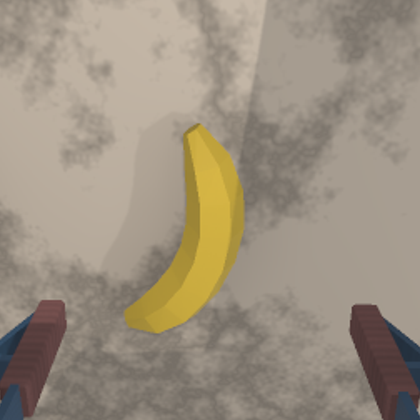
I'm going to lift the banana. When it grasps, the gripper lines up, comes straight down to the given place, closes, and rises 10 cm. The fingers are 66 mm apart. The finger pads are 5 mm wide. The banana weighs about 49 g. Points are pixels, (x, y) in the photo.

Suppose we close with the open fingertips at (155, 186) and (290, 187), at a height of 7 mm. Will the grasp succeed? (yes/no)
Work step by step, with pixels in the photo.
Way in: clear.
The fingers overlap it by 17 mm from their tips.
Width at the pads: 27 mm
Once gripped, the pads press on it head-on.
Weight: about 49 g
Center of mass: (196, 249), 32 mm horizontally from the middle of where it's gripped
The pads can hold that.
Answer: yes
